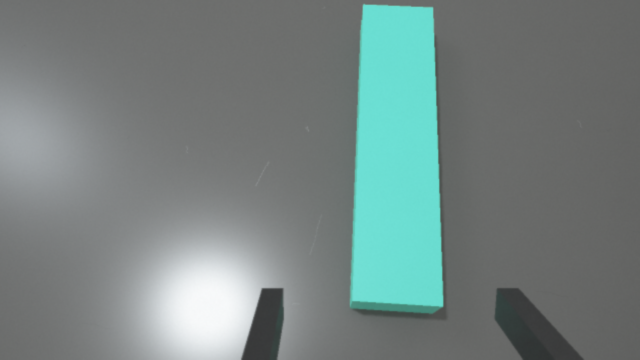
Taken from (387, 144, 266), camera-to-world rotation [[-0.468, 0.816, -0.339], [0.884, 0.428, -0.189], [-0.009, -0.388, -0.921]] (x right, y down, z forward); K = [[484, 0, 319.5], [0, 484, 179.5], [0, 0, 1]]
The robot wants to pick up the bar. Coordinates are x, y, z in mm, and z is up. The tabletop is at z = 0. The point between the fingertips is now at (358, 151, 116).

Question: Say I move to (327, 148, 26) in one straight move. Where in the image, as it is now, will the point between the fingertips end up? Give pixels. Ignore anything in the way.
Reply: (388, 272)

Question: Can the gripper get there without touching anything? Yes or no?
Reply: Yes

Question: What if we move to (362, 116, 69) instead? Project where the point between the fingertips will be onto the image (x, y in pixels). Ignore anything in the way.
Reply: (292, 289)

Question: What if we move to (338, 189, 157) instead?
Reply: (603, 277)
